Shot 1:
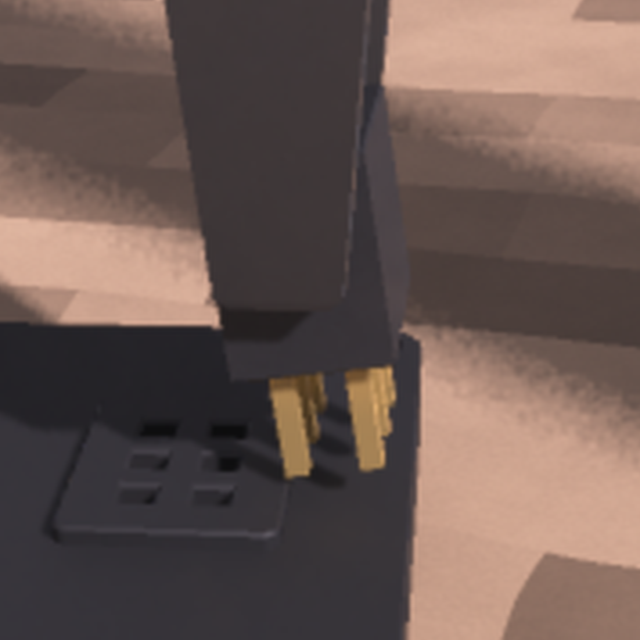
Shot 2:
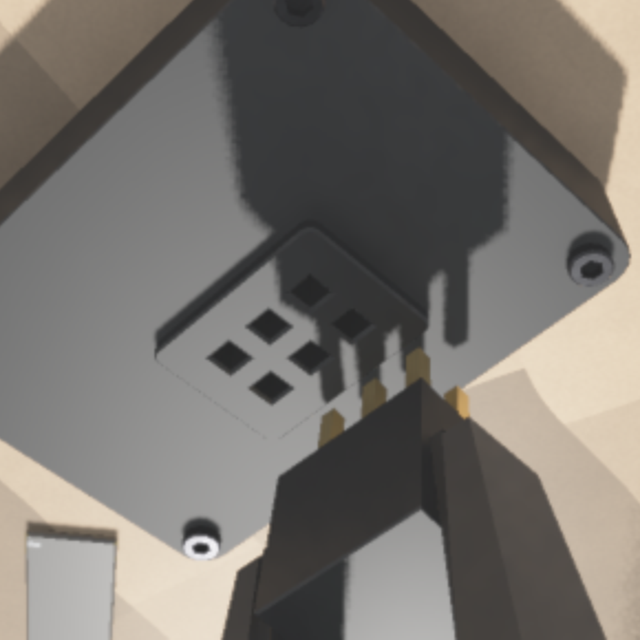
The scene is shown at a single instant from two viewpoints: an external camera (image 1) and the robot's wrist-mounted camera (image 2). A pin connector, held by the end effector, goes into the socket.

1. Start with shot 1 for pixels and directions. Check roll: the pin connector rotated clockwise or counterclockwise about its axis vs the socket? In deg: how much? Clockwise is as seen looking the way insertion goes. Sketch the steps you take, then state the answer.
Across its tip, its midline runs from x=296, y=439 to x=389, y=431
Matched to the socket, that would run from x=296, y=440 to x=389, y=430
So it's rolled about 2° clockwise
Answer: Clockwise, 2 degrees

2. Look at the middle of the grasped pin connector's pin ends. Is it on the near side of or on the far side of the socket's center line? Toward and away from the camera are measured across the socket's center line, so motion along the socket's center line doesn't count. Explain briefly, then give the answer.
Shot 1: tip at x=342, y=435, socket at x=183, y=460
Shot 2: tip at x=394, y=406, socket at x=290, y=342
Let g be the gap along the axis, d the offset away from shot 1's camera, and s the offset to the right in shot 1
s ≈ 17.6 mm
In shot 1 it looks 2.0 mm out along the axis: 0.89 g + 0.46 d - 0.02 s = 2.0
In shot 2 it looks 8.4 mm out along the axis: 0.66 g - 0.6 d + 0.45 s = 8.4
Solving: g = 1.9 mm, d = 1.3 mm
Answer: Far side

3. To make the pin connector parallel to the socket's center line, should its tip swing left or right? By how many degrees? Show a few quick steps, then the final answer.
Tip at x=342, y=435
10 mm back along its center line: x=329, y=352
If it were straight, that would be at x=342, y=353
The difference has a component of 13.5 px left
At about 9.28 px/mm, that's 13.5 / 9.28 = 1.5 mm
Its tail end leans asin(1.5 / 10) = 9° that way, so its tip points right
Answer: Left, 9 degrees

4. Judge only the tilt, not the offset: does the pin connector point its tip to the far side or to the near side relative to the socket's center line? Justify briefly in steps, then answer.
If it were straight, the pin connector would be seen about 63° from end-on
It's seen about 66° from end-on
Its tail end leans 66 - 63 = 3° to the far side, so its tip points to the near side
Answer: Near side

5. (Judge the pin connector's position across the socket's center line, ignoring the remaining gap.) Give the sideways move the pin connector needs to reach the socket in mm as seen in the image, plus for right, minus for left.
-17.6 mm

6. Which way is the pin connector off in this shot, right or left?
It's off to the right.
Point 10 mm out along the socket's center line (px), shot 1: x=180, y=378
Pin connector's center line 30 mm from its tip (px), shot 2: x=387, y=570
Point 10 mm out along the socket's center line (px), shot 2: x=288, y=394
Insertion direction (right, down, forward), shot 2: [0.01, -0.49, 0.87]
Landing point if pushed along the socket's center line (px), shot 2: x=393, y=396
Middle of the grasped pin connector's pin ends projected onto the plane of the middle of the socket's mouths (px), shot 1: x=342, y=451

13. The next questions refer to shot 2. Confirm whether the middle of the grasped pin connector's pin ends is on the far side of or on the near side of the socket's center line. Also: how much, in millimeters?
Far side, 10.5 mm

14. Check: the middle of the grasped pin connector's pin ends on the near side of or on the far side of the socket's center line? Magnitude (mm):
Far side, 10.5 mm
